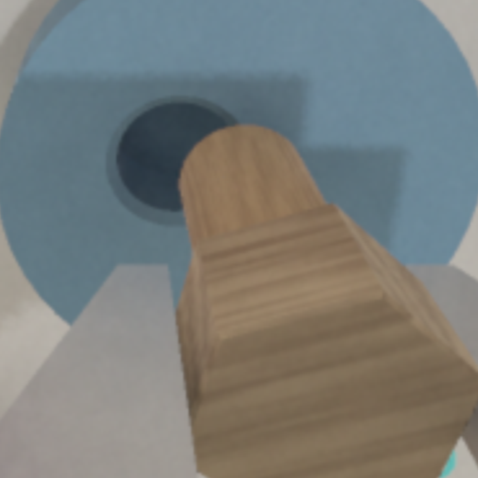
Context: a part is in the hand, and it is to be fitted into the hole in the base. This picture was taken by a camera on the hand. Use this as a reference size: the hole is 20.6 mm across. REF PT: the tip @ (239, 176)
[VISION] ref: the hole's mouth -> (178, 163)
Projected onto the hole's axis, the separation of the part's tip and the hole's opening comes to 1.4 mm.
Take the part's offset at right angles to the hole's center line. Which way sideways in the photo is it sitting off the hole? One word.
right
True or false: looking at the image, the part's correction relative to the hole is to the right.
False
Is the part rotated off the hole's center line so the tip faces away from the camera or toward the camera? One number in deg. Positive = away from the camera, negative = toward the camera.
0
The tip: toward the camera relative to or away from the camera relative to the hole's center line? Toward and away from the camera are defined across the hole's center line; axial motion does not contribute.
away
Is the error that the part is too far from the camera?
Yes
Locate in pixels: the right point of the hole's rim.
(238, 147)
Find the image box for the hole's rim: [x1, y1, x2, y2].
[117, 106, 239, 216]
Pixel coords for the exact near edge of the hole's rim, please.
(162, 109)
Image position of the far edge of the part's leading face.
(250, 217)
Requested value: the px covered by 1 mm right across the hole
6.0
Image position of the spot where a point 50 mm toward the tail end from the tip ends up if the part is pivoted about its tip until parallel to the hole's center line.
(321, 402)
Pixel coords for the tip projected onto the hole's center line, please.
(179, 167)
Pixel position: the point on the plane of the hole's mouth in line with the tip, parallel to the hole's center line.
(238, 172)
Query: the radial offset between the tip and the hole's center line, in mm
10 mm
